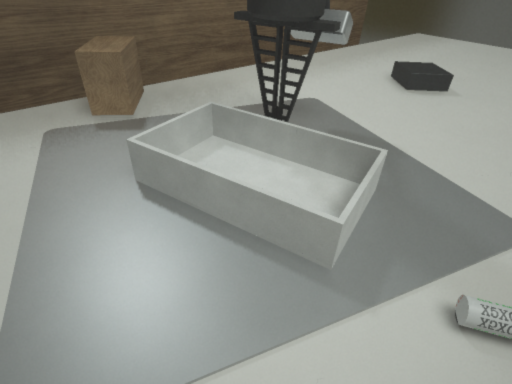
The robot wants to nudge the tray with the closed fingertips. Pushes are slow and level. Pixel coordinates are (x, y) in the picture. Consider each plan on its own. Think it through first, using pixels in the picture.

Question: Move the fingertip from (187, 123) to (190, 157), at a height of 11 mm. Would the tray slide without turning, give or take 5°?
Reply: Center of mass: (256, 172)
Looking along the push, its line passes 53 mm right of the center of mass.
Pushing on the right turns it counterclockwise.
Answer: No.

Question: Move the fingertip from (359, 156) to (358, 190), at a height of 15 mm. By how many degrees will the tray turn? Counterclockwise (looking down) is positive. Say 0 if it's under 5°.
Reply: Center of mass: (256, 172)
Looking along the push, its line passes 83 mm left of the center of mass.
Pushing on the left turns it clockwise.
Answer: -16

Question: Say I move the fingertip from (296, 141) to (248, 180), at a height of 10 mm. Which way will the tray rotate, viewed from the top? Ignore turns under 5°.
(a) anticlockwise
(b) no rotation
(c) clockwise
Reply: Center of mass: (256, 172)
Looking along the push, its line passes 1 mm right of the center of mass.
That leaves almost no lever to turn it.
Answer: b

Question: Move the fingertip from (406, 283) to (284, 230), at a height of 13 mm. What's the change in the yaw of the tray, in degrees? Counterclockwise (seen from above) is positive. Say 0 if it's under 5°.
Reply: Center of mass: (256, 172)
Looking along the push, its line passes 50 mm left of the center of mass.
Pushing on the left turns it clockwise.
Answer: -13

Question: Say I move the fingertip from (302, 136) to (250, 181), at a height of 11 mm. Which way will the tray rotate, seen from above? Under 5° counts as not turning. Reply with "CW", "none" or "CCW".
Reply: Center of mass: (256, 172)
Looking along the push, its line passes 1 mm left of the center of mass.
That leaves almost no lever to turn it.
Answer: none

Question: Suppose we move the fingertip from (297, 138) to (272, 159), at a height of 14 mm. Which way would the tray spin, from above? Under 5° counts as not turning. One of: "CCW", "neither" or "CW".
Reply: Center of mass: (256, 172)
Looking along the push, its line passes 1 mm left of the center of mass.
That leaves almost no lever to turn it.
Answer: neither

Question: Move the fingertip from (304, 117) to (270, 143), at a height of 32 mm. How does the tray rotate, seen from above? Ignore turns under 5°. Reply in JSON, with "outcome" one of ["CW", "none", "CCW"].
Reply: Center of mass: (256, 172)
Looking along the push, its line passes 1 mm left of the center of mass.
That leaves almost no lever to turn it.
Answer: {"outcome": "none"}
